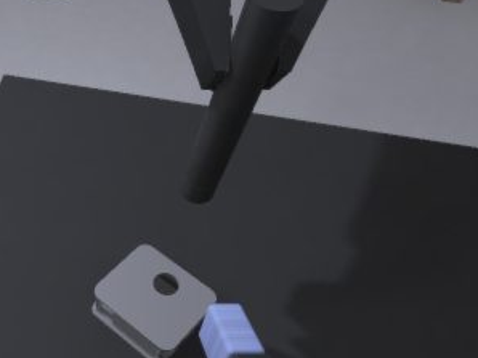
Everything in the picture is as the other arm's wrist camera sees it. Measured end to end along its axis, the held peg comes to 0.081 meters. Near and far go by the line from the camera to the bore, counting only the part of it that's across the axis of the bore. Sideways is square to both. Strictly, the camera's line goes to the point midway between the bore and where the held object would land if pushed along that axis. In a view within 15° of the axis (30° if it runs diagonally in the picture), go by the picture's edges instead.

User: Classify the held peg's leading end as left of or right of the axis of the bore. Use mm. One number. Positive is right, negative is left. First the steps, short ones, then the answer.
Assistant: Lower end at [196, 190], bore at [166, 283]
Gap along the axis ≈ 85.6 mm
Pushed straight in, it lands at [159, 281]
Its miss has a component of 6.7 px left
Scale that way ≈ 1.41 px/mm
Offset = 6.7 / 1.41 = 4.8 mm
Answer: -4.8
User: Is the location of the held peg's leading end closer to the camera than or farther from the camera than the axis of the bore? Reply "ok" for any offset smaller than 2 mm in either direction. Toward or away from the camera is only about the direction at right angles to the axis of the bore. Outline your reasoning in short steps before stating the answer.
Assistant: Lower end at [196, 190], bore at [166, 283]
Gap along the axis ≈ 85.6 mm
Pushed straight in, it lands at [159, 281]
Its miss has a component of 0.3 px farther from the camera
Scale that way ≈ 1.17 px/mm
Offset = 0.3 / 1.17 = 0.3 mm
Answer: ok
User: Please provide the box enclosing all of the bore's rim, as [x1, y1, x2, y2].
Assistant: [152, 272, 179, 295]
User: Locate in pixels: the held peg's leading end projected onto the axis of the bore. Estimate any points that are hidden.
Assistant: [205, 194]
